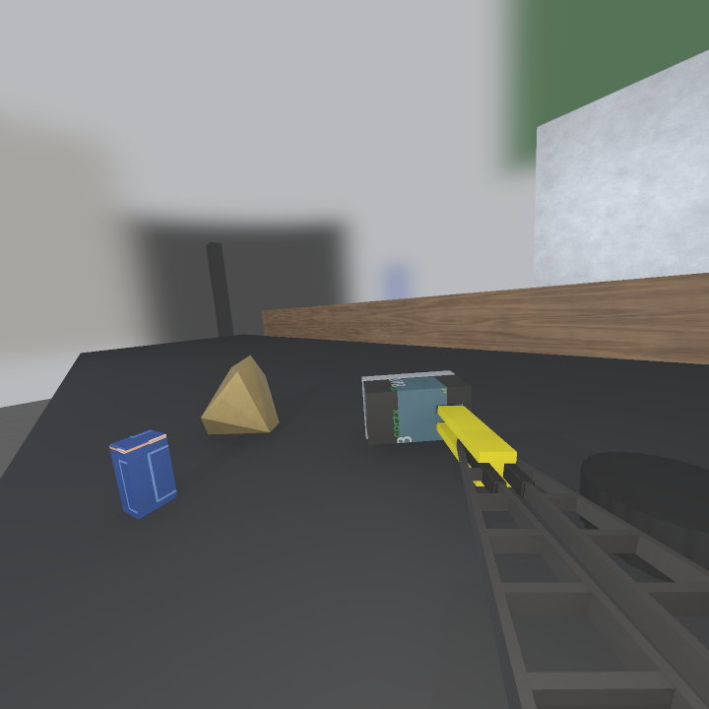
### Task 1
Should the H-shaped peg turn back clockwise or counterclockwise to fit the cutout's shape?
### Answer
counterclockwise
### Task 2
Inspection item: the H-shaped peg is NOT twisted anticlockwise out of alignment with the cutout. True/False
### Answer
True
